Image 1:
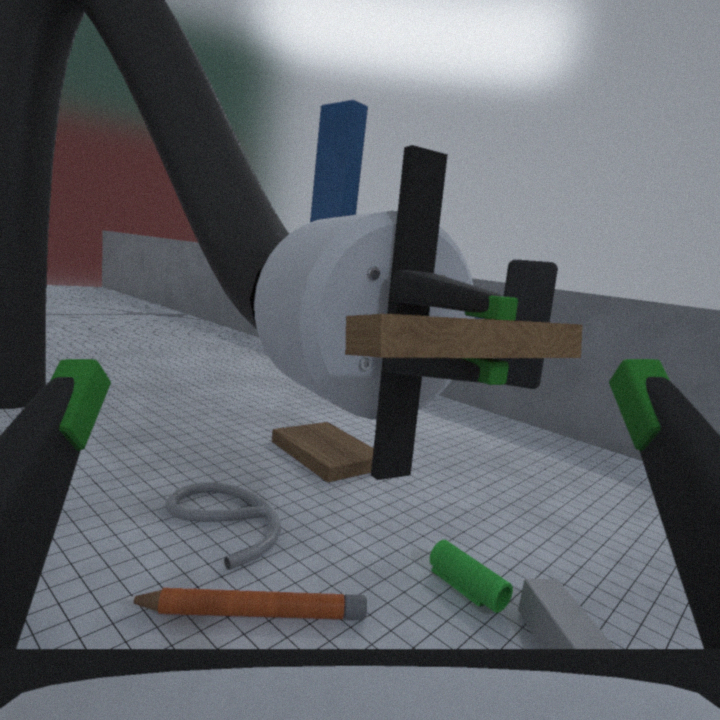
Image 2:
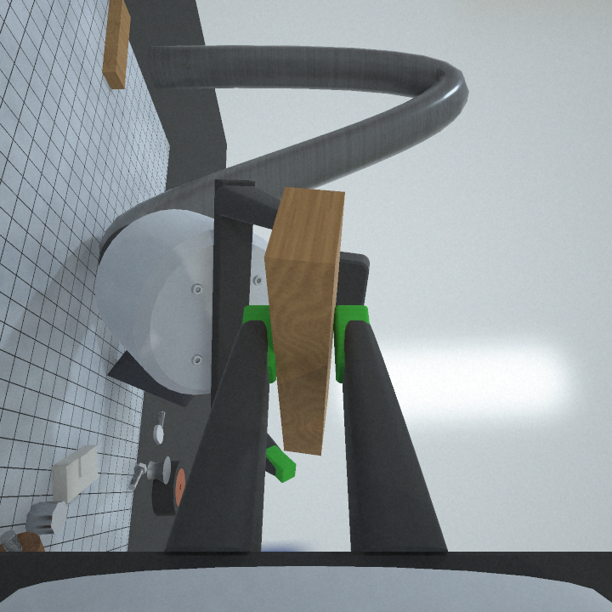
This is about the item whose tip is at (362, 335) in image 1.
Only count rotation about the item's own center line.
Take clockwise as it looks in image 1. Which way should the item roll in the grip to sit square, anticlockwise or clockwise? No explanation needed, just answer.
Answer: Clockwise
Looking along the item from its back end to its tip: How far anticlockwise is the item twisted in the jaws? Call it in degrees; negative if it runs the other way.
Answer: -8
